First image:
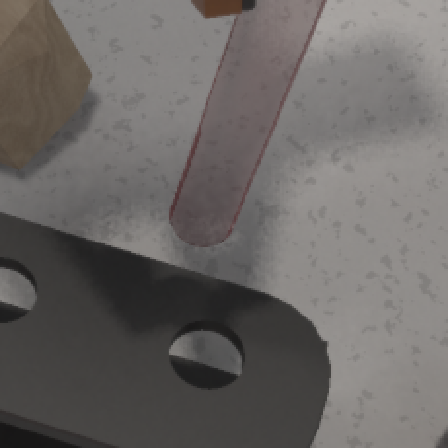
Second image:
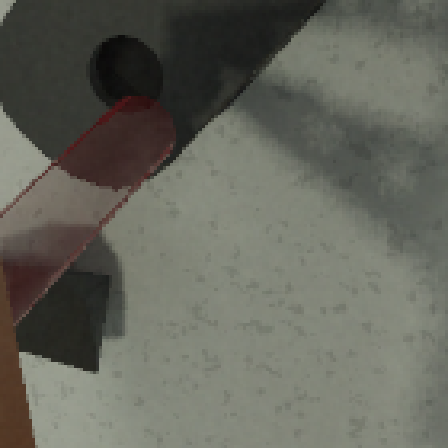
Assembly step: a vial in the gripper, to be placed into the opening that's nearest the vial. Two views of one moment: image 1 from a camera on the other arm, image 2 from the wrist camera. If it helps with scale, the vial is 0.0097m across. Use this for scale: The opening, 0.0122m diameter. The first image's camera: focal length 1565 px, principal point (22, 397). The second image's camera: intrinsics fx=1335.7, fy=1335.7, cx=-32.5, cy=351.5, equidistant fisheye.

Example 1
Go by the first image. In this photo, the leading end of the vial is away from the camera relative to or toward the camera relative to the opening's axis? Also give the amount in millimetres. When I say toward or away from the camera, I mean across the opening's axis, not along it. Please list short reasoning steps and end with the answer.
The first image: tip at (200, 222), opening at (207, 354)
The second image: tip at (143, 127), opening at (125, 74)
Let g be the gap along the axis, d the offset away from the first image's camera, and s the offset to the right in the first image
s ≈ -6.3 mm
In the first image it looks 18.6 mm out along the axis: 0.46 g + 0.89 d + 0.02 s = 18.6
In the second image it looks 2.2 mm out along the axis: 0.42 g - 0.24 d + 0.88 s = 2.2
Solving: g = 23.5 mm, d = 8.9 mm
So: away, 8.9 mm
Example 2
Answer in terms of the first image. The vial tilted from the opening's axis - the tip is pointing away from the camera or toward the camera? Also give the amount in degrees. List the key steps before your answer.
If it were straight, the vial would be seen about 32° from end-on
It's seen about 34° from end-on
Its tail end leans 34 - 32 = 2° away from the camera, so its tip points toward the camera
So: toward, 2°
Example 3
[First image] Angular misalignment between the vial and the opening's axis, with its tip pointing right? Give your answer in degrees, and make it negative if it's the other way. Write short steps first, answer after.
Tip at (200, 222)
30 mm back along its center line: (245, 102)
If it were straight, that would be at (229, 104)
The difference has a component of 14.7 px right
At about 7.62 px/mm, that's 14.7 / 7.62 = 1.9 mm
Its tail end leans asin(1.9 / 30) = 4° that way, so its tip points left
So: -4
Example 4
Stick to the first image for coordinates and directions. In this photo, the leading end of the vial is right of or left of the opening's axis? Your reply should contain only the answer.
left
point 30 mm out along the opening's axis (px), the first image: (235, 261)
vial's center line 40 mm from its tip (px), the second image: (18, 255)
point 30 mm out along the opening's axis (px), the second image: (47, 130)
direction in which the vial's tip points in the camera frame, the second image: [0.45, -0.49, 0.75]
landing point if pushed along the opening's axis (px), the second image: (195, 83)
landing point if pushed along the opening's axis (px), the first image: (182, 296)
